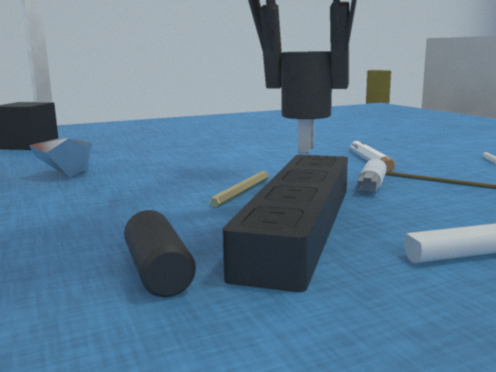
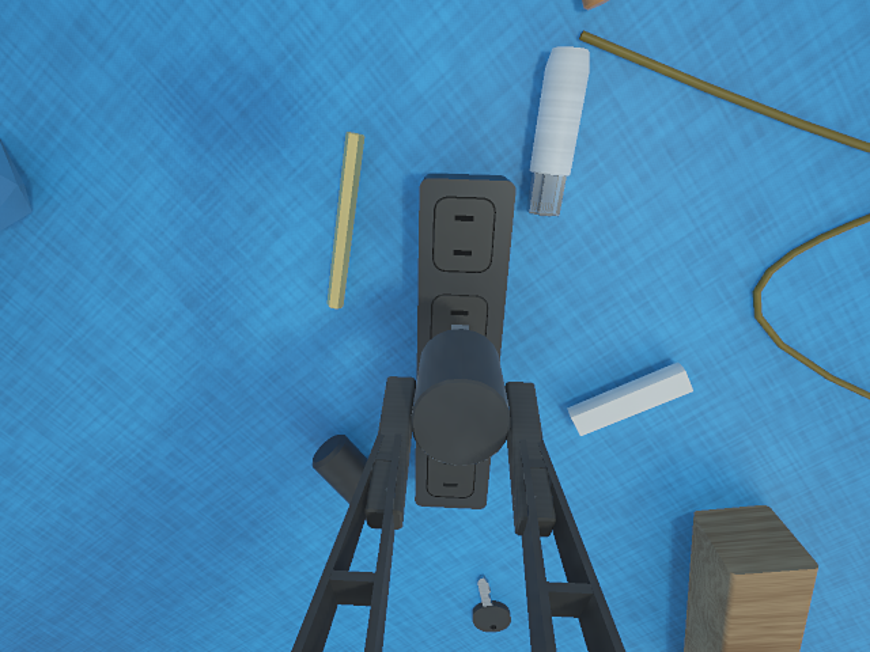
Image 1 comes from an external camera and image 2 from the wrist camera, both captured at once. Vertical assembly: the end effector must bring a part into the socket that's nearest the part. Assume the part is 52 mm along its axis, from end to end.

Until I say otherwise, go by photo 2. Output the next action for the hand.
It's lined up and straight, so push it straight in.
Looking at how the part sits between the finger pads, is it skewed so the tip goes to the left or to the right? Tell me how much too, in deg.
right, 0.2 degrees
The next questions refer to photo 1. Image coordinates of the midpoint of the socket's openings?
[305, 175]
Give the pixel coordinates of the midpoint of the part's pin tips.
[306, 150]
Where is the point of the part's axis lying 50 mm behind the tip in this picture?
[307, 56]
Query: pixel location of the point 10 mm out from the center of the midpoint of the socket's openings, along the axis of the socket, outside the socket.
[305, 157]
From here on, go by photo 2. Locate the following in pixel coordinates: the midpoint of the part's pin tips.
[459, 342]
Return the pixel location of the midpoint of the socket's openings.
[458, 327]
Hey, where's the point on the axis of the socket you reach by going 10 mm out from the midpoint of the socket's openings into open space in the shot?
[458, 338]
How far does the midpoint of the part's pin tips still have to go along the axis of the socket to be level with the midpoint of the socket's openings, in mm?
14.0 mm
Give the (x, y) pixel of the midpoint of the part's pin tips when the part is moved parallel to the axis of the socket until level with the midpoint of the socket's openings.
[458, 327]
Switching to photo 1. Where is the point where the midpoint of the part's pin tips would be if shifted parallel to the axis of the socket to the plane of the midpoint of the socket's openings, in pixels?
[305, 175]
